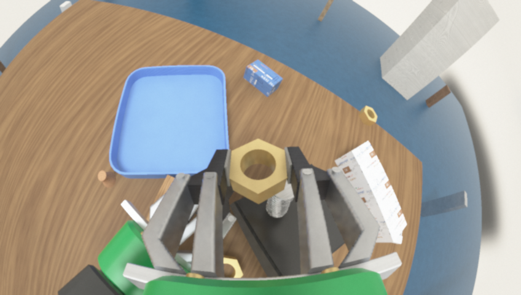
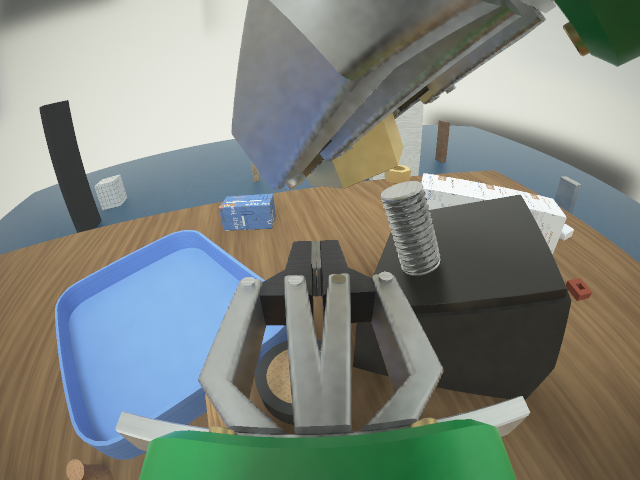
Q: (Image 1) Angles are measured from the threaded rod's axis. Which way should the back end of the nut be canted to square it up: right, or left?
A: It should be canted right.
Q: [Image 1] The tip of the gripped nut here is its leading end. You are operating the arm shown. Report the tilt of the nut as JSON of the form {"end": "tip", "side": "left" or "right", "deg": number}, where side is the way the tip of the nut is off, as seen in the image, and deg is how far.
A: {"end": "tip", "side": "right", "deg": 3.3}
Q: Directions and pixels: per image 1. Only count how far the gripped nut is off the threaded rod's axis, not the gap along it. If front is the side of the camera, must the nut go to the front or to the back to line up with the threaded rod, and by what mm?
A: To the back, 8 mm.
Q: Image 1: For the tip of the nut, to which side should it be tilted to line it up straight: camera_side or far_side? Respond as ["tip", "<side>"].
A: ["tip", "camera_side"]
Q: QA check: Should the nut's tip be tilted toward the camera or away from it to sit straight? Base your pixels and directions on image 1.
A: The tip should be tilted 6.2° toward the camera.
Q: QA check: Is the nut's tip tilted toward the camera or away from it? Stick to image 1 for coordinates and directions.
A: The tip is tilted 6.2° away from the camera.
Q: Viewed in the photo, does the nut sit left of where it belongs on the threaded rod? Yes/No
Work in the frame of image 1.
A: Yes
